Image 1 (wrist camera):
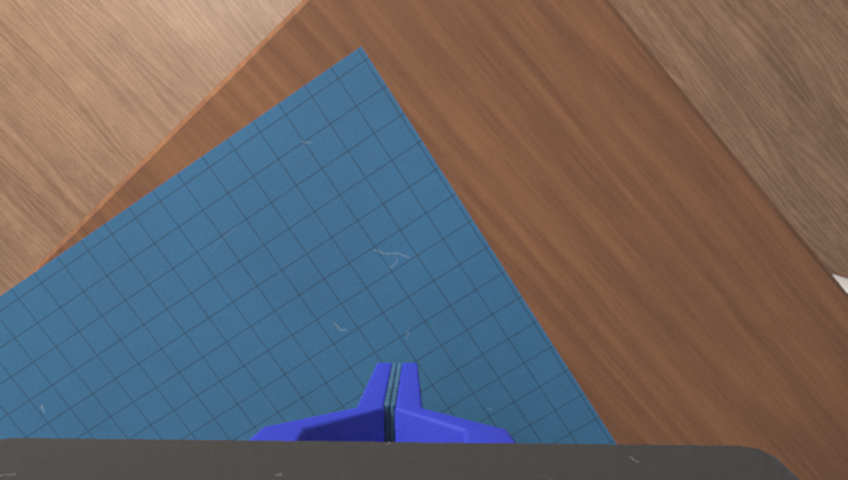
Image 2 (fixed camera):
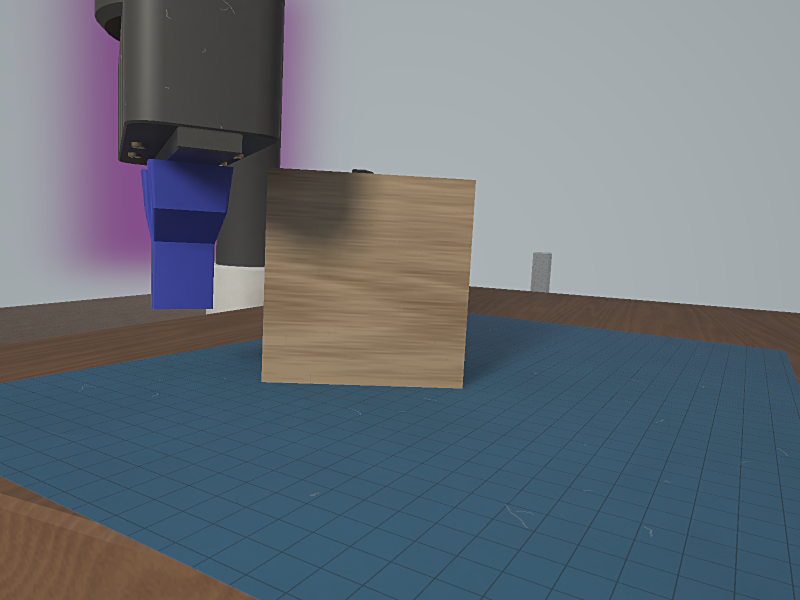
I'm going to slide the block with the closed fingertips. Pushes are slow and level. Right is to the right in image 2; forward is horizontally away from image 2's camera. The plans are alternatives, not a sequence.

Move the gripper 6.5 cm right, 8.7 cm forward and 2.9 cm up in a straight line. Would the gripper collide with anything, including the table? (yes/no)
yes

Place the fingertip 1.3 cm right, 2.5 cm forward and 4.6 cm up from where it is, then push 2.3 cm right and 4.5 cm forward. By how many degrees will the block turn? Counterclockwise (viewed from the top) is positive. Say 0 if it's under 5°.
-24

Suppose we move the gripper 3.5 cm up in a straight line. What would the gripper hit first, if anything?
Nothing

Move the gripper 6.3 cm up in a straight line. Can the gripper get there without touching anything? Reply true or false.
true

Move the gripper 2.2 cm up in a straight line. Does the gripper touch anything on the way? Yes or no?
No
